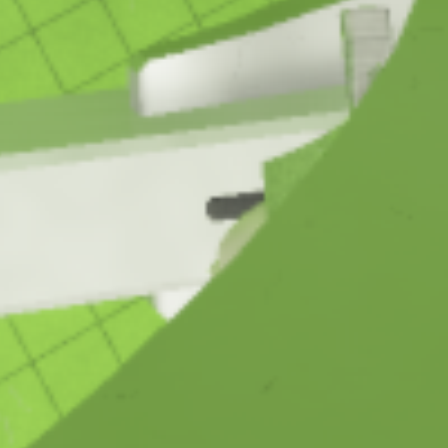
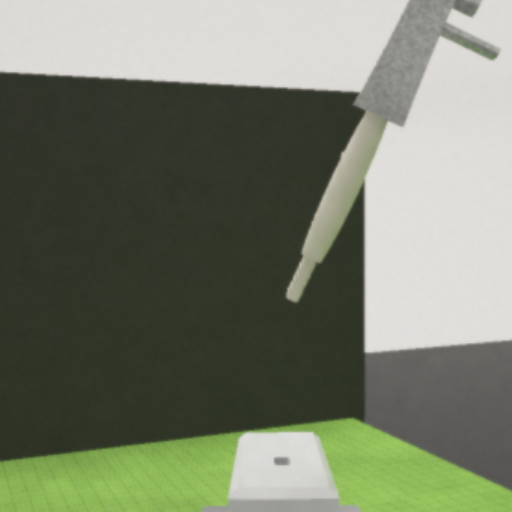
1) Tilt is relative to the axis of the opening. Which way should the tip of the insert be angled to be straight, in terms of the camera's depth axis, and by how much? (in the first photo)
Toward the camera, 24.4°

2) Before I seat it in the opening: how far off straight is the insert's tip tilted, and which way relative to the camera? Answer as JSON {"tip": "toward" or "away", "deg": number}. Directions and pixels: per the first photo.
{"tip": "away", "deg": 24.4}

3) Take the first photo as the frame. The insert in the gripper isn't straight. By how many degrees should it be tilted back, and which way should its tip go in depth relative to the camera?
24.4°, tip toward the camera

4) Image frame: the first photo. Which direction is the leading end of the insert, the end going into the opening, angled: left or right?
left

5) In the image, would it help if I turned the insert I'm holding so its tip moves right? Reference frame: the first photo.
Yes

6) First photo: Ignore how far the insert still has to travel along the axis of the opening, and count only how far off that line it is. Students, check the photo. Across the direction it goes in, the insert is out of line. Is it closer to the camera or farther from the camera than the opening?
Closer

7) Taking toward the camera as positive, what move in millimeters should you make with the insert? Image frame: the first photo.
-1.4 mm
